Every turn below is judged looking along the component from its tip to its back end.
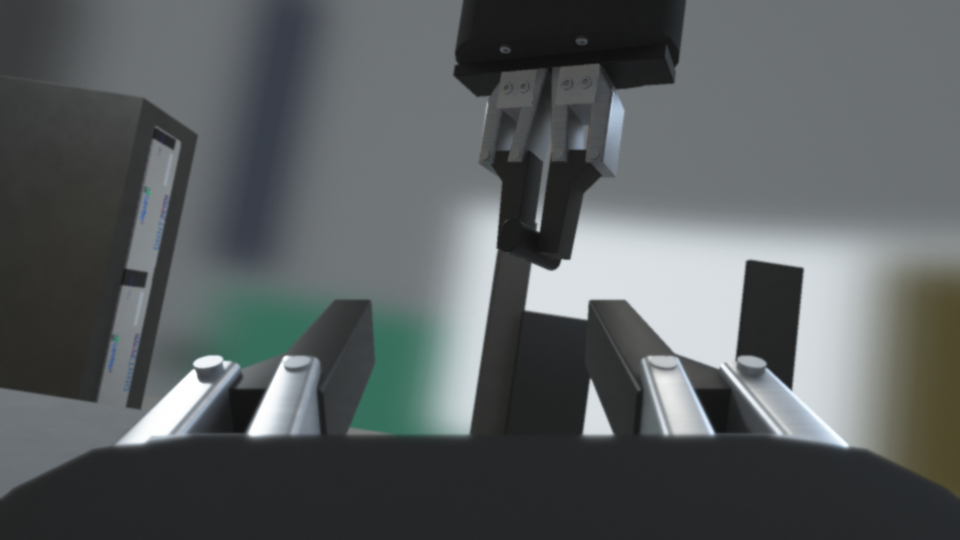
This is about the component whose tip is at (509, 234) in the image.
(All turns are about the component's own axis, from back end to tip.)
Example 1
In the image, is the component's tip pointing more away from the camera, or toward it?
Toward

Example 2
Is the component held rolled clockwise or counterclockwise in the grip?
Clockwise

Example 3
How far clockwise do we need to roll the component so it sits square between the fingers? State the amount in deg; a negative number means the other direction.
-9
